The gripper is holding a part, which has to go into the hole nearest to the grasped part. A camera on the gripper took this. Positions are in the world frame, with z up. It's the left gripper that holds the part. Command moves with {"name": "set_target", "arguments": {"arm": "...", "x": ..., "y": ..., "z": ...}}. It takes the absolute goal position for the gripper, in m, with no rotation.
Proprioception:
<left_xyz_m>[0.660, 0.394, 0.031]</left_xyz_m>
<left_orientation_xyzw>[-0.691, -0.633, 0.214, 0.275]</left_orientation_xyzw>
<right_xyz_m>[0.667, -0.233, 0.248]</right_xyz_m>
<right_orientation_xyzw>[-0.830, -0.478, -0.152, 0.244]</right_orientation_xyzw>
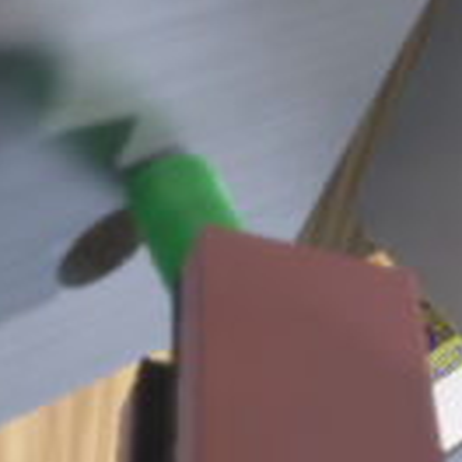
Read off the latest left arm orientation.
[-0.691, -0.633, 0.214, 0.275]
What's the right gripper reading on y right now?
-0.233
